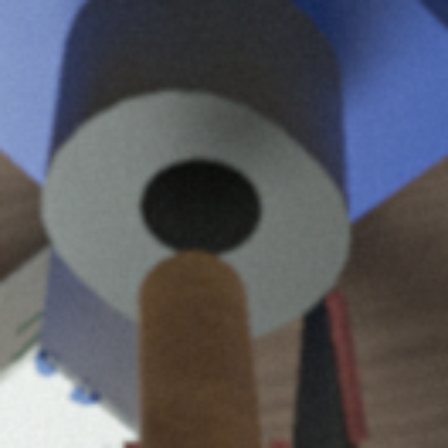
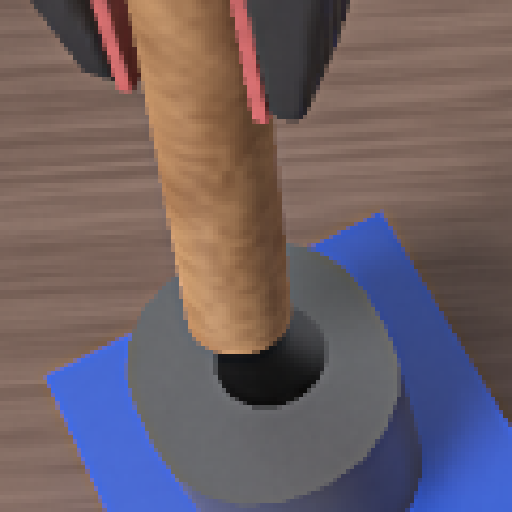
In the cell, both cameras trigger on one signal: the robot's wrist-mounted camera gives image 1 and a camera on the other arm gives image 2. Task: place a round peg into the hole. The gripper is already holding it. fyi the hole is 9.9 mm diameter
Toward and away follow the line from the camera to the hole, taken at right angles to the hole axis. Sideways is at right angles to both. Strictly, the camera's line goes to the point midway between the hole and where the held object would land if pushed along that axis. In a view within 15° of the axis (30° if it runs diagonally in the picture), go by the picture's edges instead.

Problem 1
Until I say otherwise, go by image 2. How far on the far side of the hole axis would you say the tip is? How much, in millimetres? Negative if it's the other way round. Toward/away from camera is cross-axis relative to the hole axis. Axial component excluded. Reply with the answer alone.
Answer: -1

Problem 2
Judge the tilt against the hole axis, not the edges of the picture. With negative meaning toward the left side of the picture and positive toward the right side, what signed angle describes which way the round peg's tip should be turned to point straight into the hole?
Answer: +10.1°

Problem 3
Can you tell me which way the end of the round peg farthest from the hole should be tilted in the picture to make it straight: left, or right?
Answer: Left

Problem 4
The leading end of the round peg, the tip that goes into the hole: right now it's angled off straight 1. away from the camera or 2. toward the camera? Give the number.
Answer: 2

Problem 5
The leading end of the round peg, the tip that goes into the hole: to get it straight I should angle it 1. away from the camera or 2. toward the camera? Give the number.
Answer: 1
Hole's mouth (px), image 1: (200, 208)
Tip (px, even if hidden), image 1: (192, 297)
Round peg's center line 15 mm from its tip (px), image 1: (198, 405)
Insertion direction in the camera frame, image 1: [0.06, -0.41, 0.91]
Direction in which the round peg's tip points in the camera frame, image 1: [0.00, -0.22, 0.98]
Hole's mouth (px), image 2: (271, 356)
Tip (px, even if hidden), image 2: (240, 318)
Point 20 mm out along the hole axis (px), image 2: (220, 245)
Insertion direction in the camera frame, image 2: [0.00, 0.46, 0.89]
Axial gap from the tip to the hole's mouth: 9 mm
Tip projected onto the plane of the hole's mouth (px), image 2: (262, 365)
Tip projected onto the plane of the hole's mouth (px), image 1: (195, 218)

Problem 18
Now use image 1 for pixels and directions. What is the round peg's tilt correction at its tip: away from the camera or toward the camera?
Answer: The tip needs 11.9° toward the camera.

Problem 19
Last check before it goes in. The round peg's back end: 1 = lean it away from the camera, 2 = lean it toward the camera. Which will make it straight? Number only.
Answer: 1
